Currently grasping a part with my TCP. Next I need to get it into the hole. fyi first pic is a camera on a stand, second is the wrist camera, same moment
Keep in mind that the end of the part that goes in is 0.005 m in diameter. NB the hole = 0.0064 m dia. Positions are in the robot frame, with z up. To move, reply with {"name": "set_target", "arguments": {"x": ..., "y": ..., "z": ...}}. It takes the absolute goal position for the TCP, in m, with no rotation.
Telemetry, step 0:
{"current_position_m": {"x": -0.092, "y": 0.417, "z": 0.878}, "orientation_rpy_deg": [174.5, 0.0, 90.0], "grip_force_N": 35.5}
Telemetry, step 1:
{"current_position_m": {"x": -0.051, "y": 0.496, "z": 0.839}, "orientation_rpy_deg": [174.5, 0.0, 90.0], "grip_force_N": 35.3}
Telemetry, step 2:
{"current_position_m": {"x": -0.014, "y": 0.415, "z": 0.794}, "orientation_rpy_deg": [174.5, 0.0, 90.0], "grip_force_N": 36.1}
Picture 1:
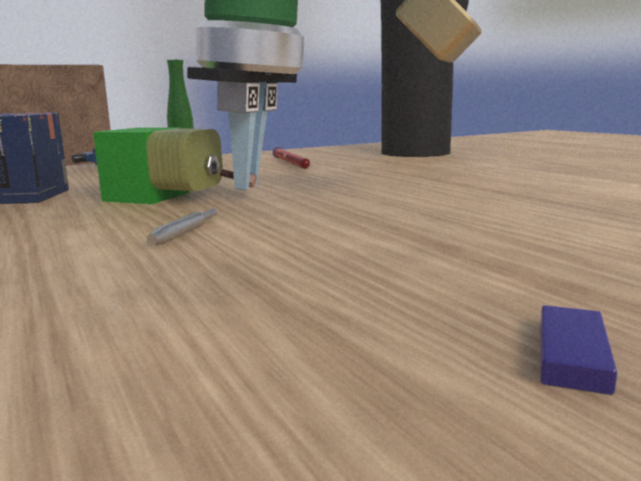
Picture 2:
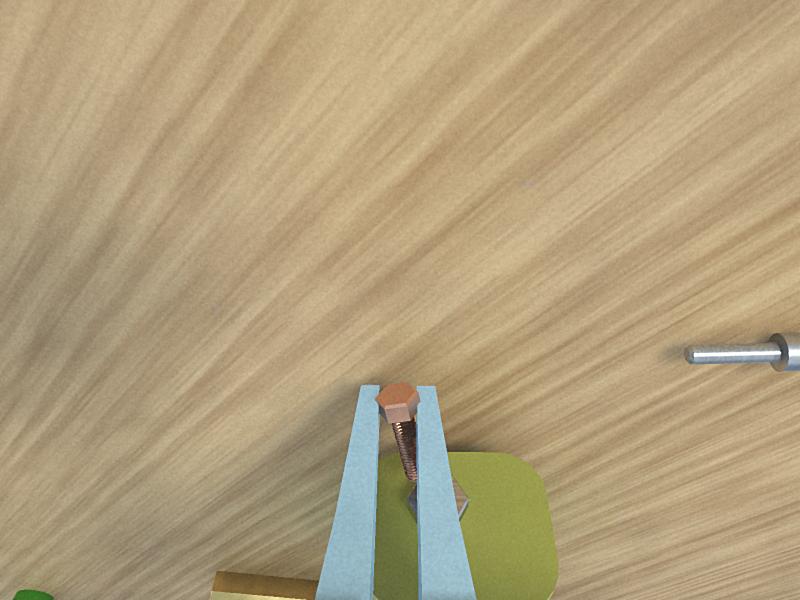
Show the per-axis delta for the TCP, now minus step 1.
{"x": 0.037, "y": -0.081, "z": -0.045}

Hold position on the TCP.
{"name": "set_target", "arguments": {"x": -0.014, "y": 0.415, "z": 0.794}}

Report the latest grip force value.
36.1 N
